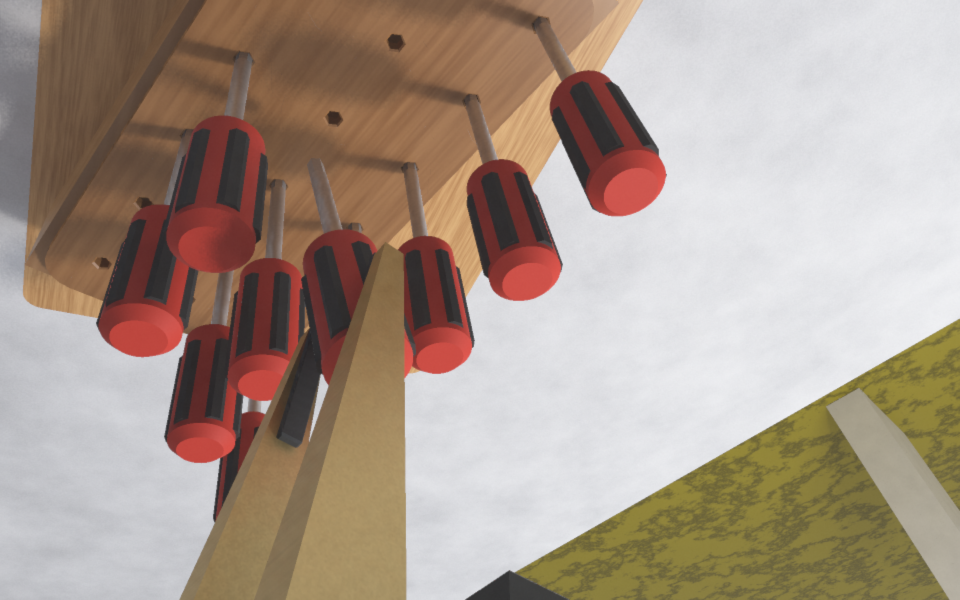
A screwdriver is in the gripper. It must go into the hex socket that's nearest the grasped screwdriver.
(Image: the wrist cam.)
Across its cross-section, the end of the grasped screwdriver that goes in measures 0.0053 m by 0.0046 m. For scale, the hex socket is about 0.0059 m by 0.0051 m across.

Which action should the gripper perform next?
Swing the screwdriver's tail end 6.8 degrees to the left and 8.3 degrees further from the camera, pivoting on its tip. Turn it 2.3 degrees clockwise, as seen from its tail end. Shift the screwdriver 6 mm to the right. Then slide it straight in.
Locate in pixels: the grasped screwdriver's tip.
(315, 164)
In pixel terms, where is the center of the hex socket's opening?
(333, 118)
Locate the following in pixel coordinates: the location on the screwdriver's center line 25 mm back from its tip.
(324, 200)
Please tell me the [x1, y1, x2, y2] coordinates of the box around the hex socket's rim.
[325, 112, 341, 125]
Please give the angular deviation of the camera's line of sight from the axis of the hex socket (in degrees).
29.3
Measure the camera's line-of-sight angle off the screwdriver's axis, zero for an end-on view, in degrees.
25.2
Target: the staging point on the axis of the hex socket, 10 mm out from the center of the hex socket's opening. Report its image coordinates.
(333, 133)
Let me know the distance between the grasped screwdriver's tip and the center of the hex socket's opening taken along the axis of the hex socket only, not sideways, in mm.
30
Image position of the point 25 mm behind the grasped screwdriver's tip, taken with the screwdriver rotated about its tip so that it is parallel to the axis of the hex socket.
(314, 210)
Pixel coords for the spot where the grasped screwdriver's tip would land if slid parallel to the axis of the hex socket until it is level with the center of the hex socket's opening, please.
(315, 117)
